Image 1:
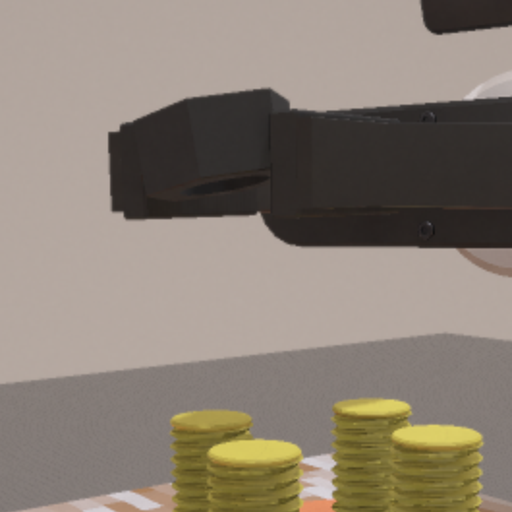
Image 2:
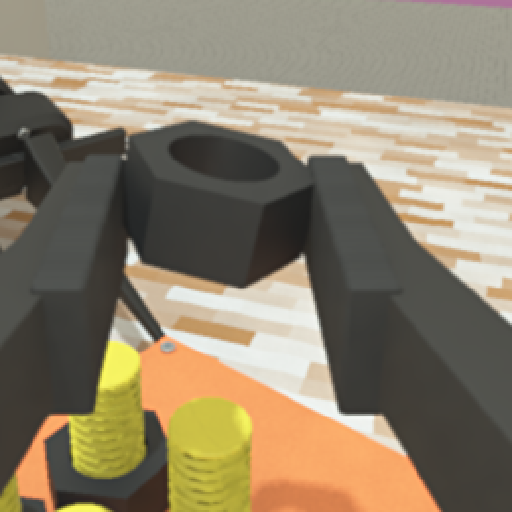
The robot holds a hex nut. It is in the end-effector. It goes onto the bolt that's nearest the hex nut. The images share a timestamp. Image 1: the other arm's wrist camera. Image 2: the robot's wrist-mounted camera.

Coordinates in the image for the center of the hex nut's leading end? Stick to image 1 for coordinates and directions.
[225, 185]
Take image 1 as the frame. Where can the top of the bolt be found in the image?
[211, 417]
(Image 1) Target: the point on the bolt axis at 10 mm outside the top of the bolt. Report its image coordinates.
[209, 364]
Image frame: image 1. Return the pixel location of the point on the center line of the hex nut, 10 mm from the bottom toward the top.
[215, 130]
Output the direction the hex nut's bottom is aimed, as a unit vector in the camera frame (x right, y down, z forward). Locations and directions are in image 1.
[0.17, 0.98, 0.11]
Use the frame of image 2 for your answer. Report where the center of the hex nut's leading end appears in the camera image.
[207, 236]
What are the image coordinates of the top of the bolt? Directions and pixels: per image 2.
[210, 423]
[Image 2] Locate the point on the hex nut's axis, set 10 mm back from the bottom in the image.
[219, 178]
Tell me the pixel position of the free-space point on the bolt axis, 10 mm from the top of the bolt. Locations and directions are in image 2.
[209, 379]
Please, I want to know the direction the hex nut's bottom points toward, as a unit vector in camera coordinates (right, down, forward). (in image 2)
[-0.18, 0.91, 0.36]
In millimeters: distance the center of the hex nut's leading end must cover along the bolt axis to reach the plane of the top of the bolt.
42 mm
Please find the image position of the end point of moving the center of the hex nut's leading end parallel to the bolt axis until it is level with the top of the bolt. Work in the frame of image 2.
[208, 447]
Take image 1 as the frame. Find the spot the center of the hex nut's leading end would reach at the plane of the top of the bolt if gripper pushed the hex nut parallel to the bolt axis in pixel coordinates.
[230, 412]
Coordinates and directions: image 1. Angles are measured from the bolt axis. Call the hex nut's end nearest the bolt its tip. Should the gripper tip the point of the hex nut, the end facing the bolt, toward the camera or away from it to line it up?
Away from it
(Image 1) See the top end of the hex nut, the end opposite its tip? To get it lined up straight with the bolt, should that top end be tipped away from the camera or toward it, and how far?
Toward the camera, 6 degrees.
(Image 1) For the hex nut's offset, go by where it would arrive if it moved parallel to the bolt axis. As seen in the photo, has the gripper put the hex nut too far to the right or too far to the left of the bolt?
It has put it too far to the right.
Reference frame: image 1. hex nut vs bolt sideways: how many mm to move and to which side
4 mm, left
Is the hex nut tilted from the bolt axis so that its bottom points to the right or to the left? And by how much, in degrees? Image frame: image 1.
Right, 9°
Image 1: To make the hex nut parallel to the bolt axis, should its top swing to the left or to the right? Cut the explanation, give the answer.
Right
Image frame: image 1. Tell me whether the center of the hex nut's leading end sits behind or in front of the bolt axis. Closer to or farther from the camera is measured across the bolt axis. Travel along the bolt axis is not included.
Behind
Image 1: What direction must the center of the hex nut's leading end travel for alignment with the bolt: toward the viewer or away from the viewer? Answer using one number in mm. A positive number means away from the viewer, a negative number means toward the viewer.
-5
